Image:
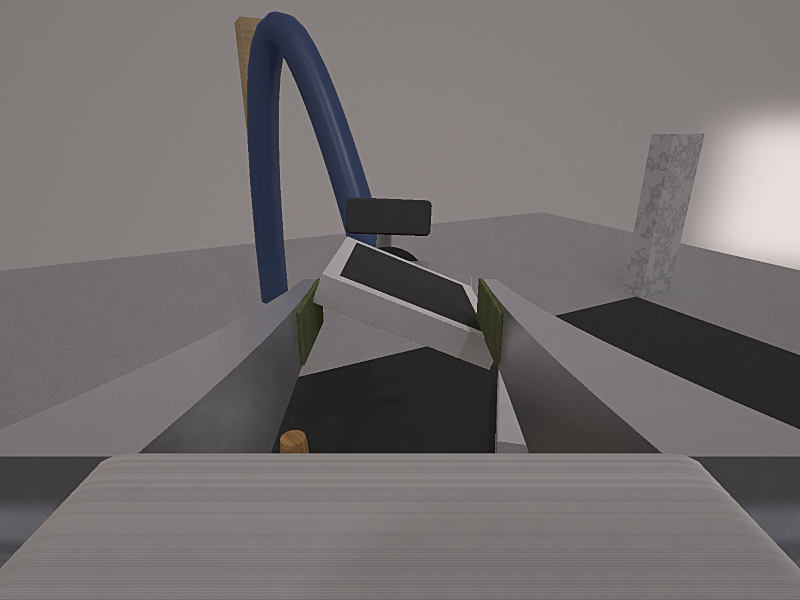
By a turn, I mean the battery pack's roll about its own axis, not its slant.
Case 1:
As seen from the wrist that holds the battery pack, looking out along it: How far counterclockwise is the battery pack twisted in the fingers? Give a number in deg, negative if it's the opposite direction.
-22

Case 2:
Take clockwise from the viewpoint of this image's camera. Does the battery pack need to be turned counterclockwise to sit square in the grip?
Yes

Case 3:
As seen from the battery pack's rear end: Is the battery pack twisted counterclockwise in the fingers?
No

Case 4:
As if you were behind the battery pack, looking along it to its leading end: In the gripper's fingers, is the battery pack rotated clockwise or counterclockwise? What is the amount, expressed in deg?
Clockwise, 22°
